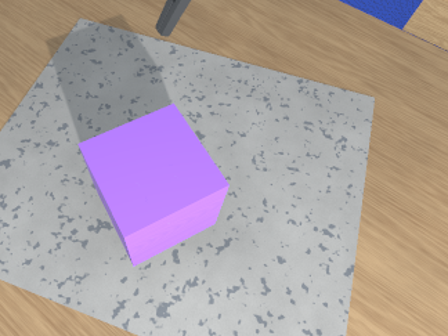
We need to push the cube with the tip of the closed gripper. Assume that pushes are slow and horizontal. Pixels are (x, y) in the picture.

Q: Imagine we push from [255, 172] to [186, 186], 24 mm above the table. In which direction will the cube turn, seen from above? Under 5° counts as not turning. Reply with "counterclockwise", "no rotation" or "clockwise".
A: no rotation
